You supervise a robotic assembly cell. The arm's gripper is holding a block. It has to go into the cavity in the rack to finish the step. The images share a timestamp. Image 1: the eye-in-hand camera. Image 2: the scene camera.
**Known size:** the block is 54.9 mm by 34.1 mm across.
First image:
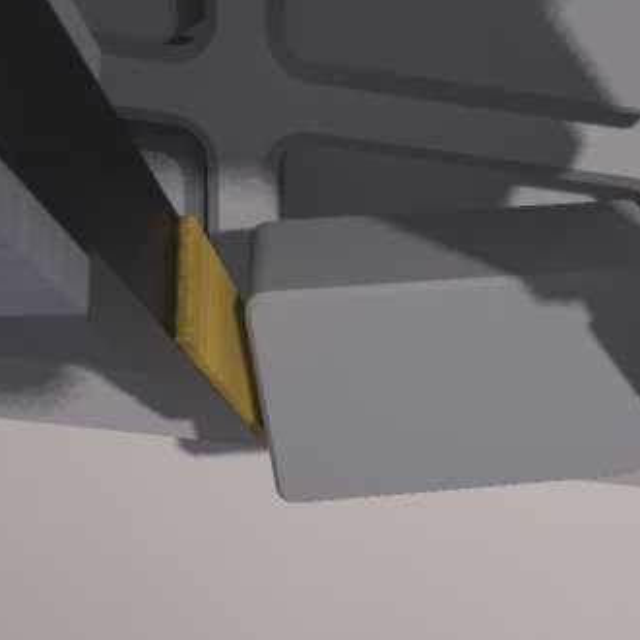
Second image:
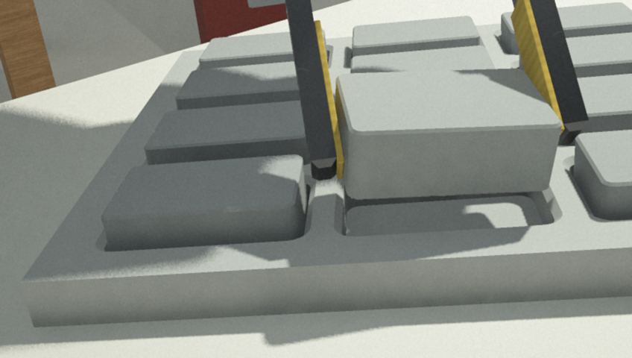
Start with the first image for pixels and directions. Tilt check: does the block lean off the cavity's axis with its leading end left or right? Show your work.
Leading end at (447,317)
20 mm back along its center line: (467,395)
If it were straight, that would be at (451,377)
The difference has a component of 14.3 px right
At about 7.51 px/mm, that's 14.3 / 7.51 = 1.9 mm
Its tail end leans asin(1.9 / 20) = 5° that way, so its leading end points left
Answer: Left
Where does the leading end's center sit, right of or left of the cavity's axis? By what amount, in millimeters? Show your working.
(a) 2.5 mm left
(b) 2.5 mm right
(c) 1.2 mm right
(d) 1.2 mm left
Leading end at (447,317), cavity at (453,288)
Gap along the axis ≈ 10.8 mm
Pushed straight in, it lands at (445,291)
Its miss has a component of 7.7 px left
Scale that way ≈ 6.2 px/mm
Offset = 7.7 / 6.2 = 1.2 mm
Answer: d
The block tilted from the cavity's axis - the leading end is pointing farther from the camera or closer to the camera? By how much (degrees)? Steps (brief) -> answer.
Leading end at (447,317)
20 mm back along its center line: (467,395)
If it were straight, that would be at (451,377)
The difference has a component of 19.7 px farther from the camera
At about 6.75 px/mm, that's 19.7 / 6.75 = 2.9 mm
Its tail end leans asin(2.9 / 20) = 8° that way, so its leading end points closer to the camera
Answer: Closer, 8°
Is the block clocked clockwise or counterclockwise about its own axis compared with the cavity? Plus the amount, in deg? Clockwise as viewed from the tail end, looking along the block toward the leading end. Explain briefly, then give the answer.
Across its leading end, its midline runs from (270,330) to (619,305)
Matched to the cavity, that would run from (268,306) to (614,328)
So it's rolled about 8° counterclockwise
Answer: Counterclockwise, 8°
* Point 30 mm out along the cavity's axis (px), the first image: (460,372)
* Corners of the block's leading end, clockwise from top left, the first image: (253,224), (637,202), (605,393), (283,417)
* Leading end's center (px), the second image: (436,162)
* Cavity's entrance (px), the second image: (441,195)
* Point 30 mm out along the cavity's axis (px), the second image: (437,97)
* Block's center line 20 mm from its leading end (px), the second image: (443,99)
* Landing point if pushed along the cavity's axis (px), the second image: (437,196)
